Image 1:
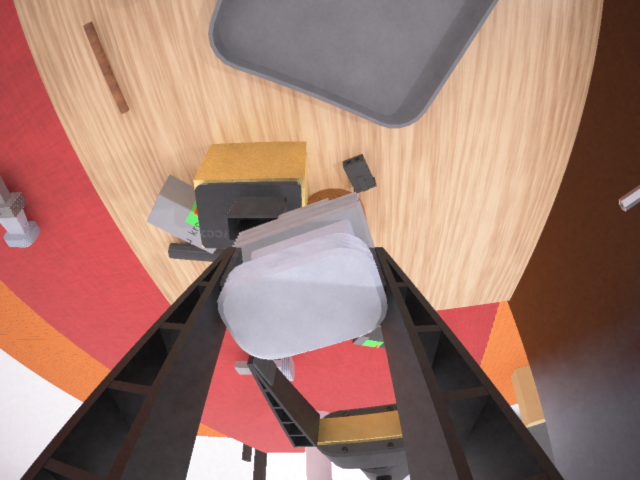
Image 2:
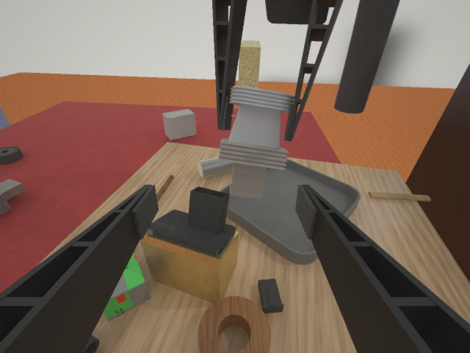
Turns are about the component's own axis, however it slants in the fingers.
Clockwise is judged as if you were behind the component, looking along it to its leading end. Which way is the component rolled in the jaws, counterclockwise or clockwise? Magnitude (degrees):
20.1 deg counterclockwise

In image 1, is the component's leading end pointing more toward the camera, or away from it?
Away

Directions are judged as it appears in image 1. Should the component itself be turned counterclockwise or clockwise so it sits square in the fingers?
Clockwise

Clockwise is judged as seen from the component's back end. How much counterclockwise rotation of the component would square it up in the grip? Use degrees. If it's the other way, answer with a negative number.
-20.1

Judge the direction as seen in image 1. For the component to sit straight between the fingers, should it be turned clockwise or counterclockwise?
Clockwise
